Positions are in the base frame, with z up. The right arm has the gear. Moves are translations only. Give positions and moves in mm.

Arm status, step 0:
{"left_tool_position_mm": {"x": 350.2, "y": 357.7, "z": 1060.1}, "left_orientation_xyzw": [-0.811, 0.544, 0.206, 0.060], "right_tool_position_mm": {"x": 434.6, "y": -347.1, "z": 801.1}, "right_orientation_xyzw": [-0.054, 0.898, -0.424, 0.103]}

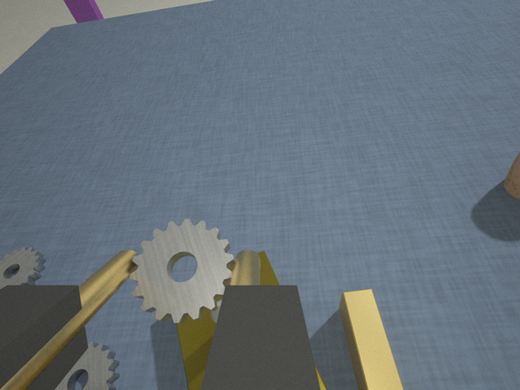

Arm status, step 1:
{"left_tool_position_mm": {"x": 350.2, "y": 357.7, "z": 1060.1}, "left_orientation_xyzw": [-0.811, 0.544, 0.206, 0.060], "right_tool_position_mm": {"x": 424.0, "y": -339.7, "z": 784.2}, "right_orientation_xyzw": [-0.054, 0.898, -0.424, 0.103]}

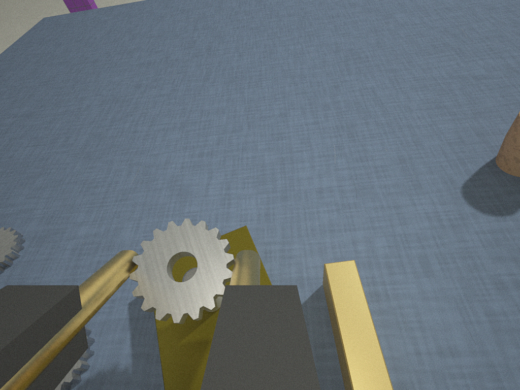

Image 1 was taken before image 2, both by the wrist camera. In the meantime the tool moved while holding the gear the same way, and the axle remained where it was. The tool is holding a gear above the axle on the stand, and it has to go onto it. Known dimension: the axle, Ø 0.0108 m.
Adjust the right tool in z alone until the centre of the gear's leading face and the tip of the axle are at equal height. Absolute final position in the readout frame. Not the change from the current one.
{"x": 424.0, "y": -339.7, "z": 778.8}
